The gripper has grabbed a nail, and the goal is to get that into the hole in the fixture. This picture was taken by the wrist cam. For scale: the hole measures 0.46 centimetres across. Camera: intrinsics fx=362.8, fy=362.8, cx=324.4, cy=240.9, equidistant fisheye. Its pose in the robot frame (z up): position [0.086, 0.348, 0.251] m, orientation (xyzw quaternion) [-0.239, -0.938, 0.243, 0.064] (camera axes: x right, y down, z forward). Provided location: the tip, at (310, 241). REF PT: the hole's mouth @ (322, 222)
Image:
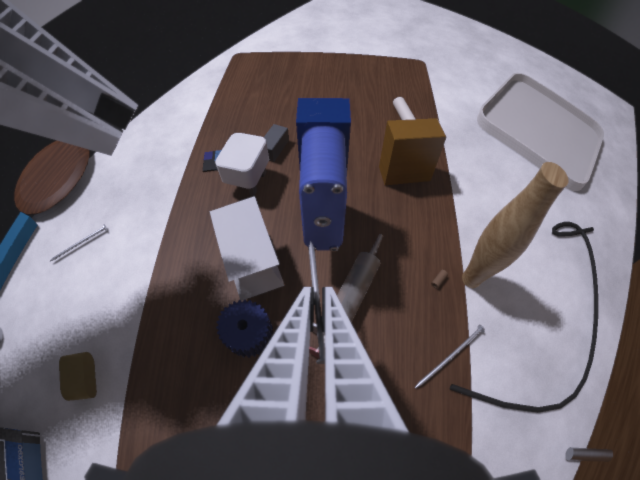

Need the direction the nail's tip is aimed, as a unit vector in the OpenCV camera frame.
[-0.11, -0.84, 0.54]

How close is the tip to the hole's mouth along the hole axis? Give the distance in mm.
13.9 mm

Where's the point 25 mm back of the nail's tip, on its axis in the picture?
(314, 281)

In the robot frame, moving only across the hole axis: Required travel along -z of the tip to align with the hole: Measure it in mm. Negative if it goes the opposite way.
1.9

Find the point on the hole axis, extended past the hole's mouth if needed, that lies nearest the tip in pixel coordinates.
(322, 243)

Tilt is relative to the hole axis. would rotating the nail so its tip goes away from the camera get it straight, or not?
no

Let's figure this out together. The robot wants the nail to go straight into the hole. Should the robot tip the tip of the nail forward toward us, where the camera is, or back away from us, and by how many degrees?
Forward toward us, 4 degrees.

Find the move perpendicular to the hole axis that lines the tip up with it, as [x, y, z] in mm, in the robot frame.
[-5.6, 3.1, -1.9]

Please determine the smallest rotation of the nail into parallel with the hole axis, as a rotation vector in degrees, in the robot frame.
[-3, 2, -6]

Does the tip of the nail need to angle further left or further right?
Further right

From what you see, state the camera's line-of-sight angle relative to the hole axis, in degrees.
58

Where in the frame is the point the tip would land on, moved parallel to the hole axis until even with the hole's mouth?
(311, 220)

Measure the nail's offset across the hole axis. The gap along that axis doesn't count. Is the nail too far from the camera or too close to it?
Too close to the camera, by 1.8 mm.
